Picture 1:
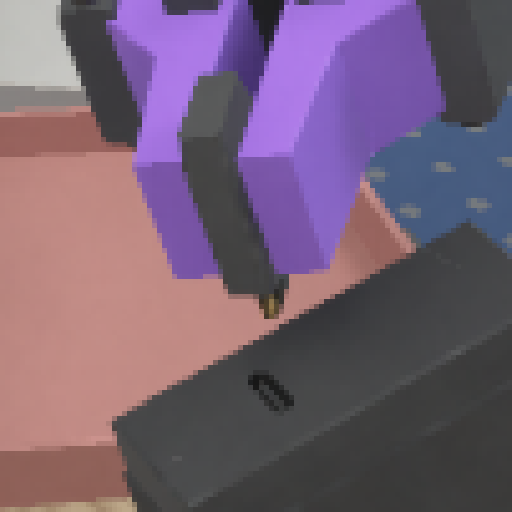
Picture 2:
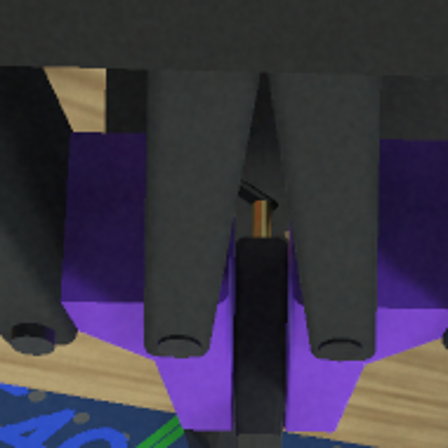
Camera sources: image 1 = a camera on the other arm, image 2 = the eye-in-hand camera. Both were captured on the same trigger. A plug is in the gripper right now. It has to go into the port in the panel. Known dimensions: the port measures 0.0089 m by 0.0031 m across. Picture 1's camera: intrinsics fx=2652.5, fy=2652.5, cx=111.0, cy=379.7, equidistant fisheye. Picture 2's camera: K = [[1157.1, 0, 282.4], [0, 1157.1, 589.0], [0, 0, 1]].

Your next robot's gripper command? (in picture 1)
Swing the plug's back end 3 deg right, pivoting on its tip. Roll it 42 deg counterclockwise, as seen from its back end. Shift the plug 4.0 mm left and 7.3 mm toward the camera. Then push it straight in.
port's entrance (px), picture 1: (270, 391)
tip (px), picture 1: (276, 297)
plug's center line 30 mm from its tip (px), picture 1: (214, 121)
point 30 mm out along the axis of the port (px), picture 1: (219, 214)
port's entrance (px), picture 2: (254, 196)
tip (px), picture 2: (262, 216)
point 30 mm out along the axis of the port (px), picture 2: (259, 392)
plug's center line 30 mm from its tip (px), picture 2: (258, 430)
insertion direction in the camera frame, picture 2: [-0.03, -0.96, 0.27]
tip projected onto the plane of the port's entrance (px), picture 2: (260, 159)
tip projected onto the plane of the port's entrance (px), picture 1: (290, 346)
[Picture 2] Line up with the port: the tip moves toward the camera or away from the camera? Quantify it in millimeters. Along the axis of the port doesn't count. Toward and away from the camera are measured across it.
away, 8.2 mm
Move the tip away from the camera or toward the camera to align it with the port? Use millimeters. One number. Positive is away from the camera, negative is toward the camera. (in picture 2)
8.2
